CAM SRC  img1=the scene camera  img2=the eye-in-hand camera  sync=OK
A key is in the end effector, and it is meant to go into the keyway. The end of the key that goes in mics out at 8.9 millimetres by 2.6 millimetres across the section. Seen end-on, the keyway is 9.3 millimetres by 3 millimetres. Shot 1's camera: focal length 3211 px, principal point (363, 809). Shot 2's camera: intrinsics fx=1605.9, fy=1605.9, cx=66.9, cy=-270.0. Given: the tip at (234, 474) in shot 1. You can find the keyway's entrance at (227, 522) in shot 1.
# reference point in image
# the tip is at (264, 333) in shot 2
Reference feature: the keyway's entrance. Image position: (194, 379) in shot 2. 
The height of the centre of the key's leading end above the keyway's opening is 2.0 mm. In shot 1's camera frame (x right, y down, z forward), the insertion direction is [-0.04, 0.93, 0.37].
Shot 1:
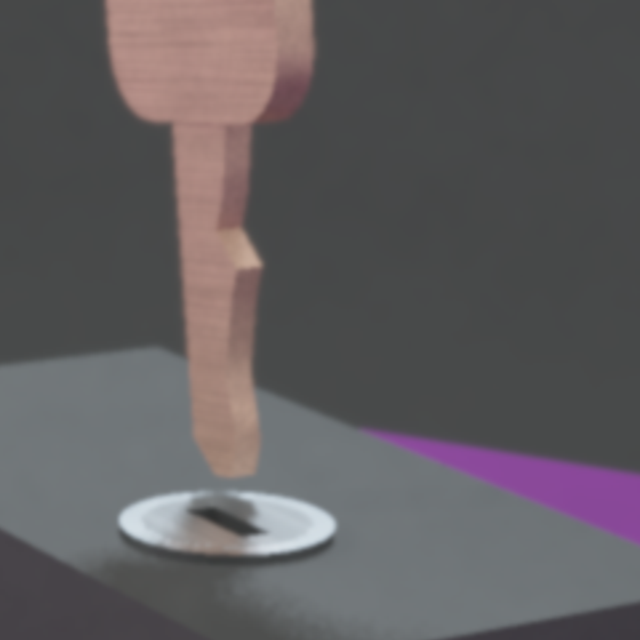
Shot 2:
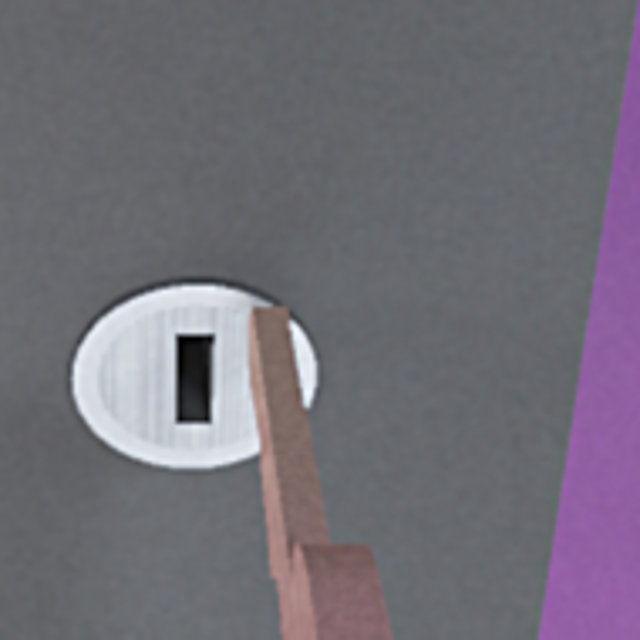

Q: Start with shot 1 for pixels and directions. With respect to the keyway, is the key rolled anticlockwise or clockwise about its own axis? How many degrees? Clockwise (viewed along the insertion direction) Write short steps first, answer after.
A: Across its tip, its midline runs from (222, 476) to (247, 472)
Matched to the keyway, that would run from (222, 476) to (247, 472)
So it's rolled about 0°
=> 0 degrees
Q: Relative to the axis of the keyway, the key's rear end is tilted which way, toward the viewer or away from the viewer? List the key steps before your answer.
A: If it were straight, the key would be seen about 74° from end-on
It's seen about 80° from end-on
Its rear end leans 80 - 74 = 6° away from the viewer, so its tip points toward the viewer
=> away
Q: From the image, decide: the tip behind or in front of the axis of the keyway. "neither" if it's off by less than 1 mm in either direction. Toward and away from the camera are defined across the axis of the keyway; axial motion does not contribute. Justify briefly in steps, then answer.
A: Shot 1: tip at (234, 474), keyway at (227, 522)
Shot 2: tip at (264, 333), keyway at (194, 379)
Let g be the gap along the axis, d the offset away from shot 1's camera, and s the offset to the right in shot 1
s ≈ 0.5 mm
In shot 1 it looks 4.3 mm out along the axis: 0.96 g + 0.29 d = 4.3
In shot 2 it looks -2.8 mm out along the axis: 0.72 g - 0.55 d + 0.42 s = -2.8
Solving: g = 2.0 mm, d = 8.1 mm
=> behind
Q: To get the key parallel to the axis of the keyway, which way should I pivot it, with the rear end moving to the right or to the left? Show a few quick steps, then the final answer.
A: Tip at (234, 474)
30 mm back along its center line: (213, 128)
If it were straight, that would be at (243, 132)
The difference has a component of 30.3 px to the left
At about 11.71 px/mm, that's 30.3 / 11.71 = 2.6 mm
Its rear end leans asin(2.6 / 30) = 5° that way, so its tip points to the right
=> right
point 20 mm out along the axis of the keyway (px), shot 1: (232, 293)
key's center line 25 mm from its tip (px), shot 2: (306, 605)
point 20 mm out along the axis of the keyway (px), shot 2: (215, 617)
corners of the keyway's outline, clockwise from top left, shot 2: (175, 333), (215, 333), (212, 423), (174, 424)
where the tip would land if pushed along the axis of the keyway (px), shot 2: (261, 313)
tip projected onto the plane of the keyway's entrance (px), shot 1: (234, 495)
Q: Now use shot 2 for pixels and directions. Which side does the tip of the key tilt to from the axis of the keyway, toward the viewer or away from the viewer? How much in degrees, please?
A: away, 8 degrees
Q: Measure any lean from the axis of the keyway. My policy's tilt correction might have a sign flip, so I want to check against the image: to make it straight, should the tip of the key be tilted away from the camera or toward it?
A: The tip should be tilted toward the camera.
